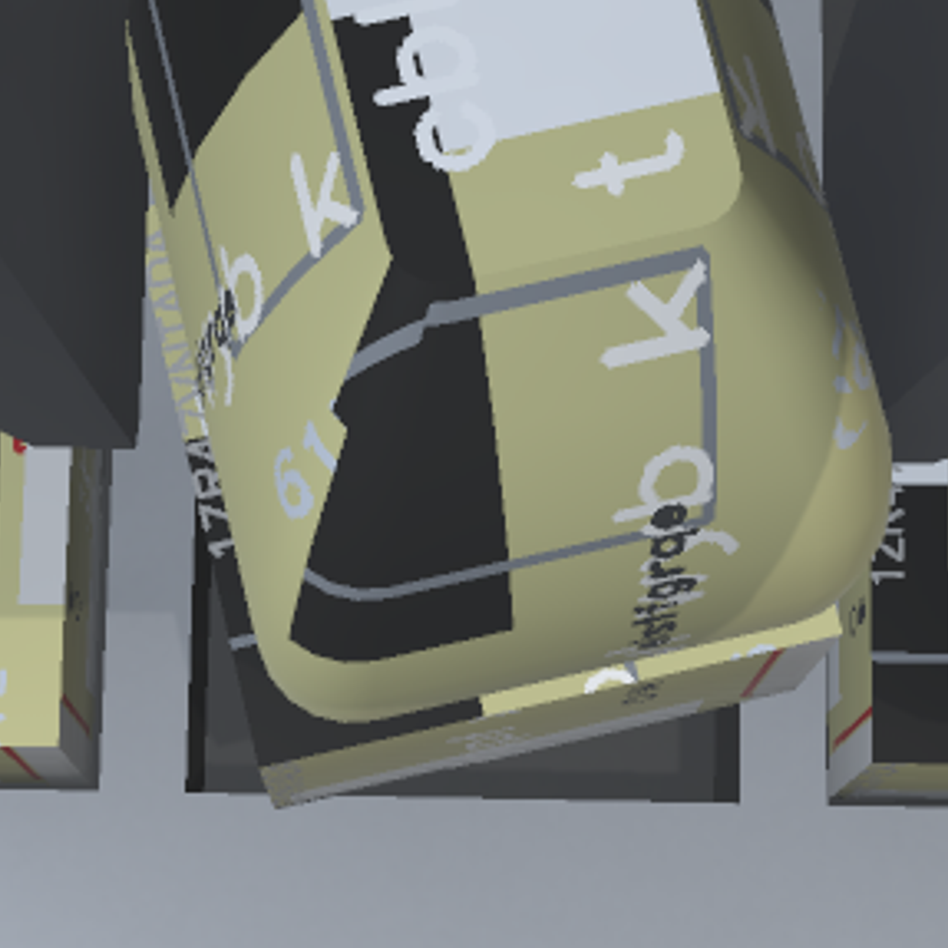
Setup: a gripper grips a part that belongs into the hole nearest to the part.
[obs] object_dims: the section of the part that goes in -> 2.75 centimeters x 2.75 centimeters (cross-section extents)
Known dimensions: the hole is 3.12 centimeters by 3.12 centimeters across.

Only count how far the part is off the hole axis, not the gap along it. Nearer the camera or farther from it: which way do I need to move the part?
Farther from it.
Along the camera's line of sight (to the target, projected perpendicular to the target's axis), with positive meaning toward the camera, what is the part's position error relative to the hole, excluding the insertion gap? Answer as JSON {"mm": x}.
{"mm": 1}
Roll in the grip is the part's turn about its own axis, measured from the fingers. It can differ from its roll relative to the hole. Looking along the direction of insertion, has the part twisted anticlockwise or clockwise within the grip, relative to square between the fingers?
anticlockwise
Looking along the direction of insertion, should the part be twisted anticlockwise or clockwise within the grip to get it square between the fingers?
clockwise
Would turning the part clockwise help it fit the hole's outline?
Yes.
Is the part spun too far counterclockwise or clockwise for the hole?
Counterclockwise
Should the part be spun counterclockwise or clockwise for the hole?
Clockwise
